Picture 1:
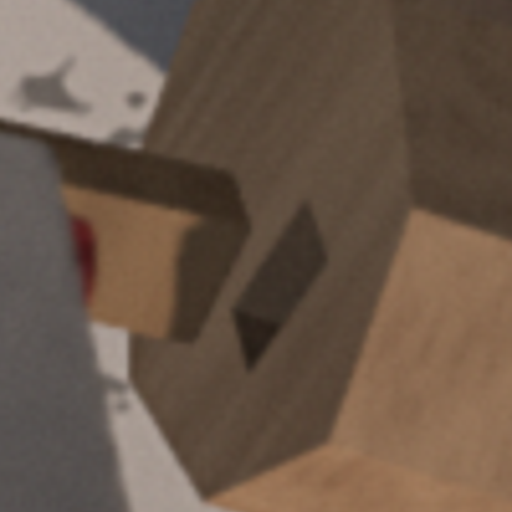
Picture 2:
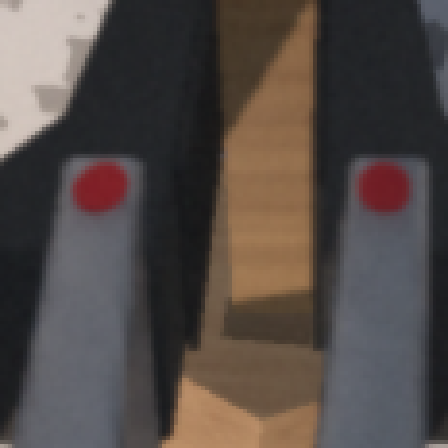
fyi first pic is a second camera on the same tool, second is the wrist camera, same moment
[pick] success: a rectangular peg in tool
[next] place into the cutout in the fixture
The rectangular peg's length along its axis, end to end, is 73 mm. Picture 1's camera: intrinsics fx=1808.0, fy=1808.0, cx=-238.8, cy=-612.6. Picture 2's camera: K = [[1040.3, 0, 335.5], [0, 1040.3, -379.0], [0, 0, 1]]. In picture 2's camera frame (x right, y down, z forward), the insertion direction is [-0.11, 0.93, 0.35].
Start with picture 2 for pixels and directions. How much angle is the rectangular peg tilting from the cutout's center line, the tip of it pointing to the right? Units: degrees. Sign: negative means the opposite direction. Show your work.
Tip at (276, 296)
30 mm back along its center line: (271, 117)
If it were straight, that would be at (298, 117)
The difference has a component of 27.0 px to the left
At about 8.44 px/mm, that's 27.0 / 8.44 = 3.2 mm
Its back end leans asin(3.2 / 30) = 6° that way, so its tip points to the right
So: +6
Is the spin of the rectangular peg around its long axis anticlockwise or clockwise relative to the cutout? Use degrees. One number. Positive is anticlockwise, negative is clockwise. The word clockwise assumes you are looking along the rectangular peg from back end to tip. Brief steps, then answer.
Across its tip, its midline runs from (238, 296) to (315, 296)
Matched to the cutout, that would run from (238, 295) to (315, 296)
So it's rolled about 1° anticlockwise
So: +1
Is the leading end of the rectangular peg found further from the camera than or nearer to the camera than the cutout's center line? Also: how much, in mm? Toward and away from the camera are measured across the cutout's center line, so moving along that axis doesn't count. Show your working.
Picture 2: tip at (276, 296), cutout at (267, 321)
Picture 1: tip at (217, 259), cutout at (278, 285)
Let g be the gap along the axis, d the offset away from picture 2's camera, and s the offset to the right in picture 2
s ≈ 0.8 mm
In picture 2 it looks 2.8 mm out along the axis: 0.58 g + 0.81 d = 2.8
In picture 1 it looks 4.1 mm out along the axis: 0.87 g + 0.36 d - 0.34 s = 4.1
Solving: g = 5.1 mm, d = -0.2 mm
So: 0.2 mm nearer
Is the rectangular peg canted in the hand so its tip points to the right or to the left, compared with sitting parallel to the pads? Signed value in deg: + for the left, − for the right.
0
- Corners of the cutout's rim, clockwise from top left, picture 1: (307, 196), (329, 260), (248, 374), (230, 308)
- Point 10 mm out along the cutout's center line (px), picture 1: (147, 242)
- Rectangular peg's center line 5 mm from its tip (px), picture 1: (148, 243)
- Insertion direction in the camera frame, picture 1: [0.93, 0.36, 0.13]
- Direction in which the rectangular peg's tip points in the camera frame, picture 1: [0.96, 0.26, 0.10]
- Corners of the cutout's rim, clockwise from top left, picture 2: (226, 297), (311, 305), (310, 346), (222, 338)
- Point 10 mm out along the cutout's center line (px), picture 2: (274, 266)
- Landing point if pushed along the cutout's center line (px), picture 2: (273, 324)
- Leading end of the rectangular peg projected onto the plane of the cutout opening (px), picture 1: (284, 281)
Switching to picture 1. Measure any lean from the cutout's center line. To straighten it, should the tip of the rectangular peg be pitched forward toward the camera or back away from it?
The tip should be pitched back away from the camera.
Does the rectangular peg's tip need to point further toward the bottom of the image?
Yes
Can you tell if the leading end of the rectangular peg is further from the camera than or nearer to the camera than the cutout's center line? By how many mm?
0.7 mm nearer
